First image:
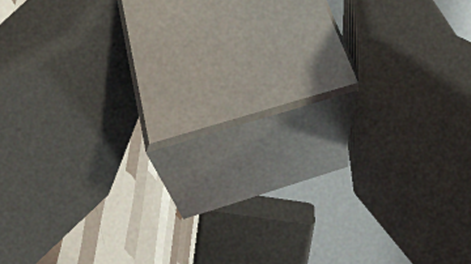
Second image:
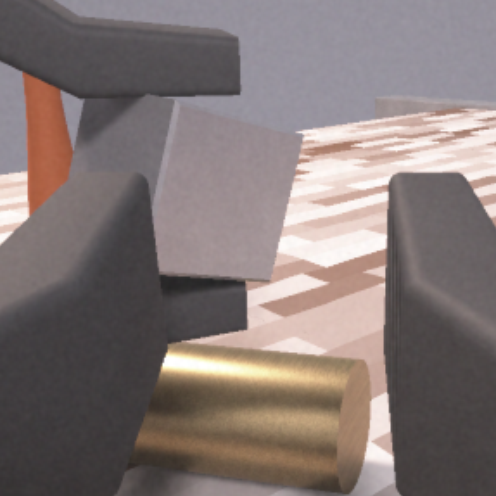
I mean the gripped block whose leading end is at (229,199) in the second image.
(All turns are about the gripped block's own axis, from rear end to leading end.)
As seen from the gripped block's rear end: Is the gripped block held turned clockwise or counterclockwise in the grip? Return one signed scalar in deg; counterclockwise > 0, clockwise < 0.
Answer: 18
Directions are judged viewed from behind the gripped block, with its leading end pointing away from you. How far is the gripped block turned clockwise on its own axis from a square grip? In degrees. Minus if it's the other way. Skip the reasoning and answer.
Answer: -18
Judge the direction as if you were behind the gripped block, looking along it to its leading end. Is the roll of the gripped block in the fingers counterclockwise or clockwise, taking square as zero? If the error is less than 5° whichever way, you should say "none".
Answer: counterclockwise
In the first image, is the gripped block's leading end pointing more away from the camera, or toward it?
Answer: away
